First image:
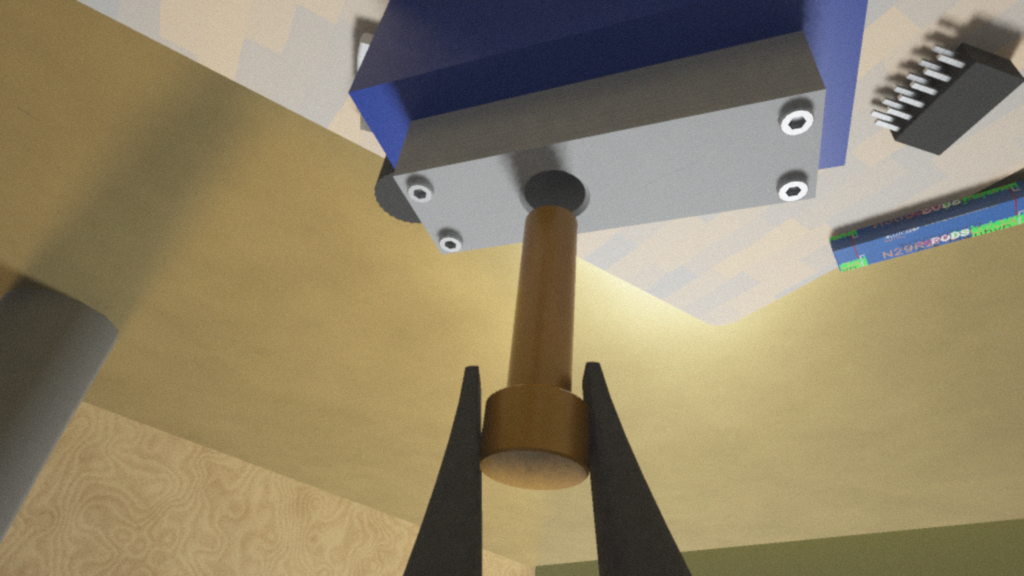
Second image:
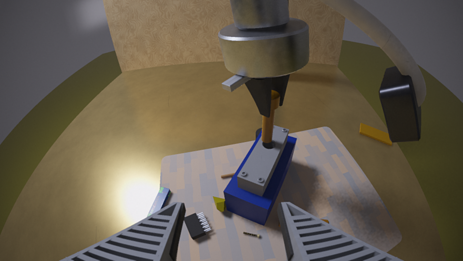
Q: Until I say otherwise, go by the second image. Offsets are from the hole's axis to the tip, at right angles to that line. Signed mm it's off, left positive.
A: 3.7 mm
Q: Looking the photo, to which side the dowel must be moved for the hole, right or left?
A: Right
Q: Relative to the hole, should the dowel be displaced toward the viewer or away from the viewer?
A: Toward the viewer
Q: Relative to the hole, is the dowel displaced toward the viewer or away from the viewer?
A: Away from the viewer
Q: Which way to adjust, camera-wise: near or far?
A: Near.
